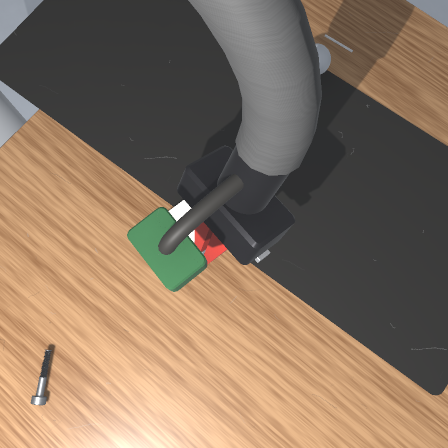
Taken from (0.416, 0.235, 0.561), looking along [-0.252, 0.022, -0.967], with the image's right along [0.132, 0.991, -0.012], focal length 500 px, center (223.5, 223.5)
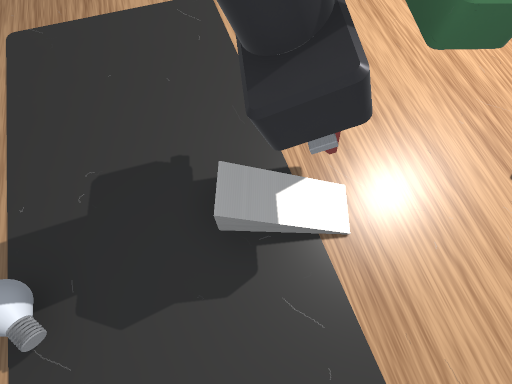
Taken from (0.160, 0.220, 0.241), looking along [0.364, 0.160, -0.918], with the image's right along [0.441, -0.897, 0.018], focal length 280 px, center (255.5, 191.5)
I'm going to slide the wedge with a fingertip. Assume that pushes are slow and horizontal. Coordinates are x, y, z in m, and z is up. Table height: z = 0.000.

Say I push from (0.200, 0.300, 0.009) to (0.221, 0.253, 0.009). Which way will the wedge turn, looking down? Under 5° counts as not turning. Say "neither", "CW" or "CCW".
CCW
